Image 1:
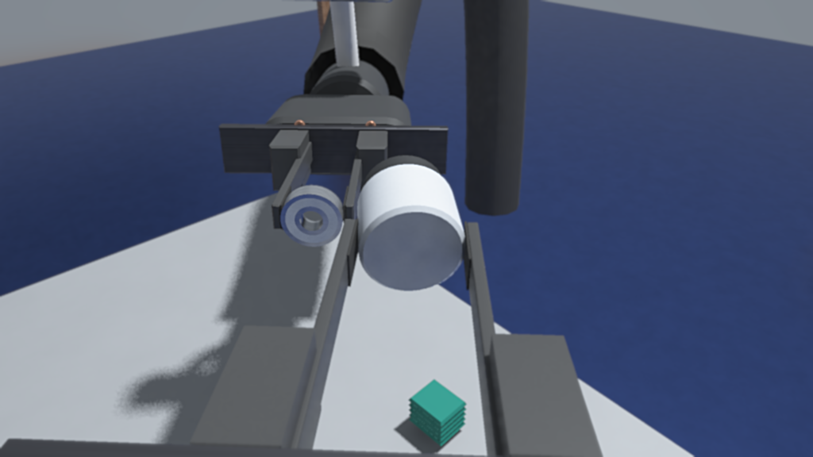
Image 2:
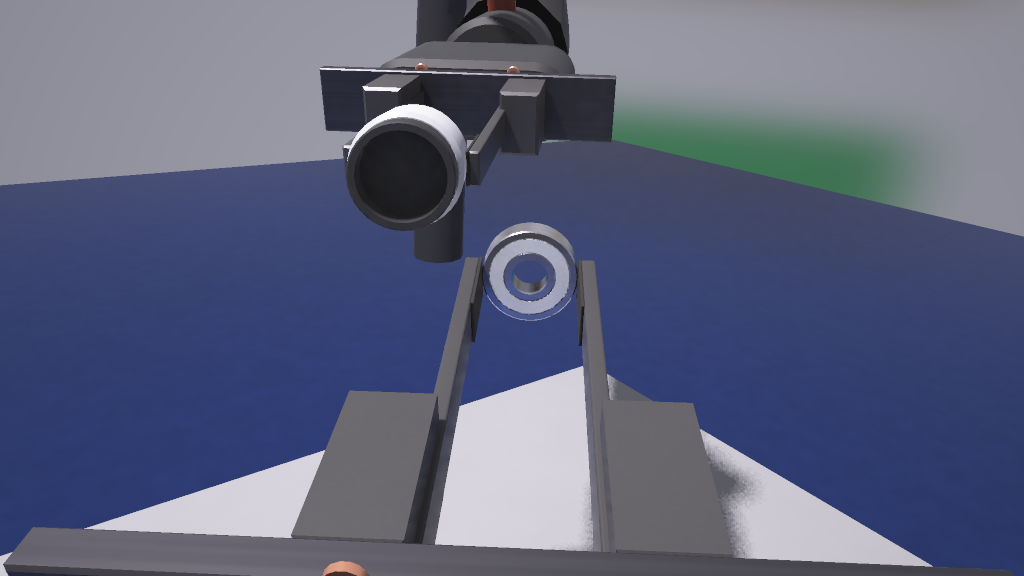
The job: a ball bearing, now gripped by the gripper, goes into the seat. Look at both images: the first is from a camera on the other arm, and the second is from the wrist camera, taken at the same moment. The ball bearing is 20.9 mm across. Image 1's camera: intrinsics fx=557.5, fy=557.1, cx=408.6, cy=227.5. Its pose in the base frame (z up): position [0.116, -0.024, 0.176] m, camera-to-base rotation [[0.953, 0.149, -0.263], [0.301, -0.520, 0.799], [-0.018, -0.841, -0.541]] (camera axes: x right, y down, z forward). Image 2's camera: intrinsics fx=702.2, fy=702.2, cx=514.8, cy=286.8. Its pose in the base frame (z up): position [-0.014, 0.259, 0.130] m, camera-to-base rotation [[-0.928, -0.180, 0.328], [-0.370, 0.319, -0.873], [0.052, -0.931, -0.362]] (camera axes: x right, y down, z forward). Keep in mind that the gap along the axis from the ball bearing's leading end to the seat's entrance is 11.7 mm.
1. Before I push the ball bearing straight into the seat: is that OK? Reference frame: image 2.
No. Tilt the ball bearing's rear end 4 degrees right and 3 degrees toward the top of the picture, pivoting on its leading end. Move the ball bearing 30 mm left and 18 mm toward the top of the picture. Then push it straight in.
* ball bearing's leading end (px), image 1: [311, 221]
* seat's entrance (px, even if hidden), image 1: [403, 191]
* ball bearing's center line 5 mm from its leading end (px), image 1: [313, 213]
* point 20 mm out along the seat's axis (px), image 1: [398, 161]
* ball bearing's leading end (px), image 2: [530, 267]
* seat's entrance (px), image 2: [400, 177]
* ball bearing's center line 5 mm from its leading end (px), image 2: [529, 275]
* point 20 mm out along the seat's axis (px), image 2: [387, 194]
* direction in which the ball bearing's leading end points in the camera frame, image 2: [0.05, -0.38, 0.93]
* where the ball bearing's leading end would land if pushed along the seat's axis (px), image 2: [528, 252]
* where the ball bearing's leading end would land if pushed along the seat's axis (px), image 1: [309, 241]
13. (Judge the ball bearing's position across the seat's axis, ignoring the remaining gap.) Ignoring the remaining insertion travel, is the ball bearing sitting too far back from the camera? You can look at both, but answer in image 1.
Yes.
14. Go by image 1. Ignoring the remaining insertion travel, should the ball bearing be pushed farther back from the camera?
No.
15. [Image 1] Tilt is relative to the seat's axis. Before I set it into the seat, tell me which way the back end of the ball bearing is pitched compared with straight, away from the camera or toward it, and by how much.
Away from the camera by 3°
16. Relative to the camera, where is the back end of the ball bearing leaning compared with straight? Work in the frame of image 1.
Away from the camera
